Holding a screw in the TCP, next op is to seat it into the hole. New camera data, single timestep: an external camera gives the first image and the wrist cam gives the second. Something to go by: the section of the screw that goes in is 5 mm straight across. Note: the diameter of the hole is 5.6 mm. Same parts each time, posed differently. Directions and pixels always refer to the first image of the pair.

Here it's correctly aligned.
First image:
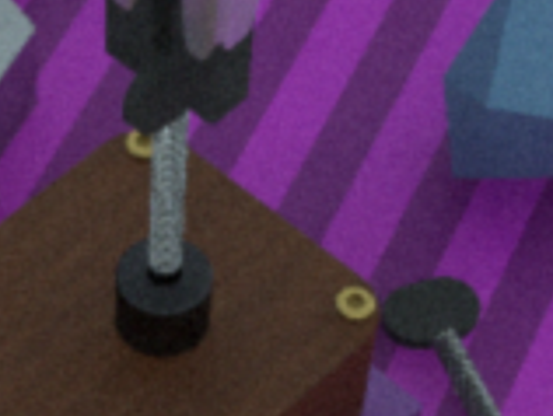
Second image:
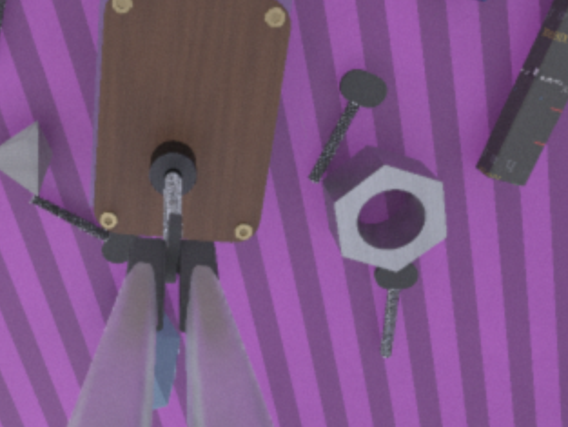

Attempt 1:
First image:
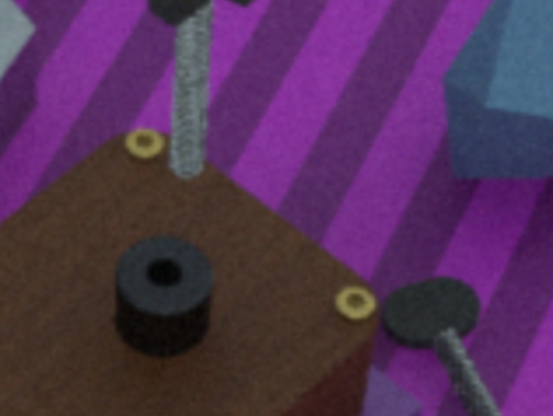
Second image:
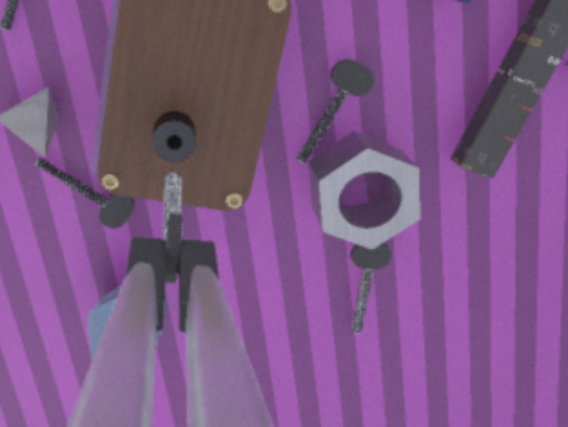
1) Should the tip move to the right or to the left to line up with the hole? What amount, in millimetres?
2.5 mm left
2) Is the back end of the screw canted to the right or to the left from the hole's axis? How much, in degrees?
0 deg
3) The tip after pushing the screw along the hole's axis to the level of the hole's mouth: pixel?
(181, 256)

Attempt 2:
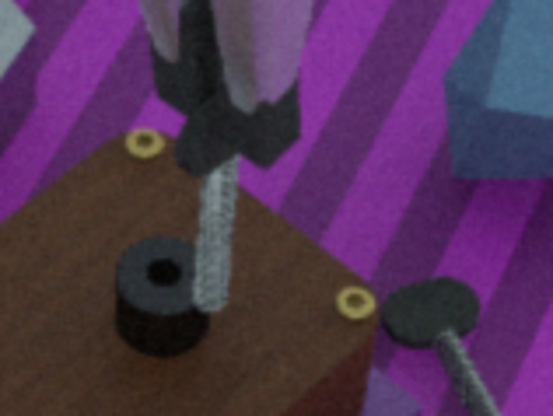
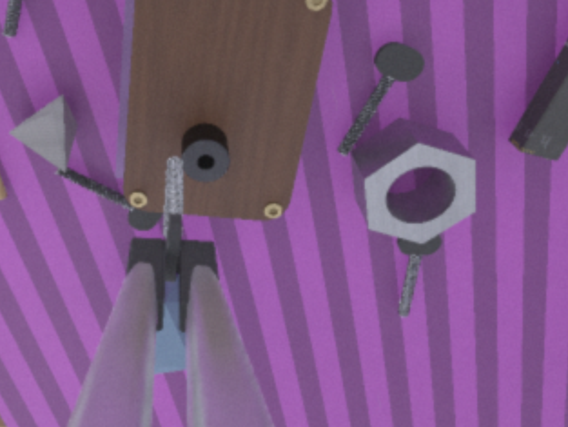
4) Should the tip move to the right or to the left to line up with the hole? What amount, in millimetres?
7.1 mm left
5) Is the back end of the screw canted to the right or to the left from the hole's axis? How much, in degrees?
0 deg
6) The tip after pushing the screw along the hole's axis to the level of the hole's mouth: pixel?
(209, 308)
